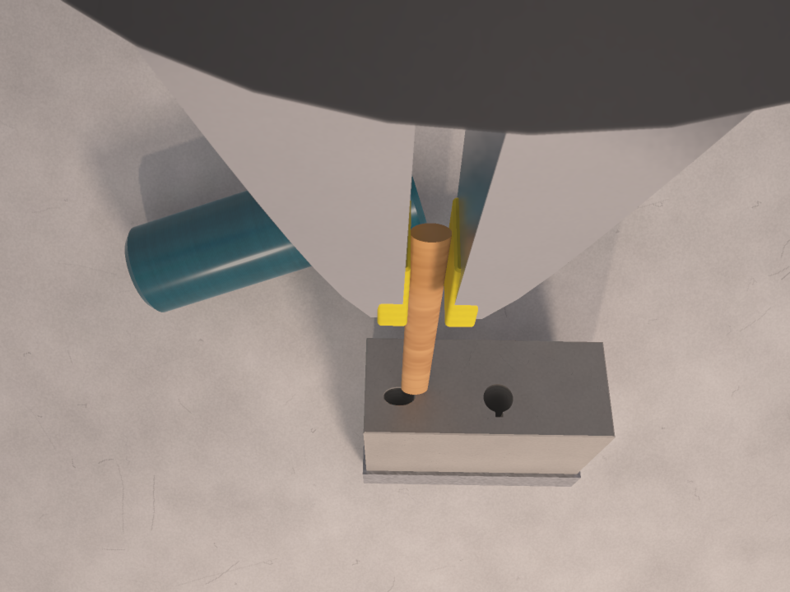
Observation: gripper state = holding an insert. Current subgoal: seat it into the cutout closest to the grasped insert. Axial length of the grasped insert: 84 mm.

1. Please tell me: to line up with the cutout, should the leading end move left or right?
Left
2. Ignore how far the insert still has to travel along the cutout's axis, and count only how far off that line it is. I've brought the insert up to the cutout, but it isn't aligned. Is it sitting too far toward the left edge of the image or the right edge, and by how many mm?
The right edge, 4.1 mm
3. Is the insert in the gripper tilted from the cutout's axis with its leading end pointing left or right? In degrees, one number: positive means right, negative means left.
0
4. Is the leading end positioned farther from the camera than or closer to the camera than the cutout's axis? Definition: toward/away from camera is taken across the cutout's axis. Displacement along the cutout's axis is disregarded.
Farther
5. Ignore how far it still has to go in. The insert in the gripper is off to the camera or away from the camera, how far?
Away from the camera, 3.0 mm.
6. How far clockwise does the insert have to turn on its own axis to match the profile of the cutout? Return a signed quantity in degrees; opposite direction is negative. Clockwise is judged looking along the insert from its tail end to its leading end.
0
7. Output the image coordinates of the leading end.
(414, 387)
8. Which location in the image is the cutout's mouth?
(399, 396)
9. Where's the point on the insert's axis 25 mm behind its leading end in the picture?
(417, 354)
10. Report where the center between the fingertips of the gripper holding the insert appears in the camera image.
(425, 292)
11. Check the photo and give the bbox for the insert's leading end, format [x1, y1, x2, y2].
[401, 380, 427, 394]
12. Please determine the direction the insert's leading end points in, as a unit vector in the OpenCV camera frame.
[-0.01, 0.45, 0.89]
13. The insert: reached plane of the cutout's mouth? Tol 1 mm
Yes
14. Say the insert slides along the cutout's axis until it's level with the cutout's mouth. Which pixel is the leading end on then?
(414, 387)
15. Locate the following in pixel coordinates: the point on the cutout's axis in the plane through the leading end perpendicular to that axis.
(399, 396)
